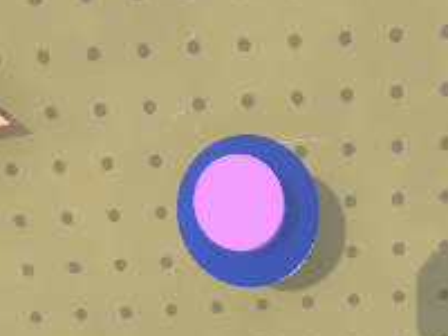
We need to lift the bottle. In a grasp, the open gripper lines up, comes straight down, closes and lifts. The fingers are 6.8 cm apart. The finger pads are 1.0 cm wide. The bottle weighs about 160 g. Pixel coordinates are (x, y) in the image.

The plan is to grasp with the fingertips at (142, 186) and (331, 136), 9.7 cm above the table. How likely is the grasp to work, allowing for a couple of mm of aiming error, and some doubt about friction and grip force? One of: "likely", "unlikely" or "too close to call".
unlikely
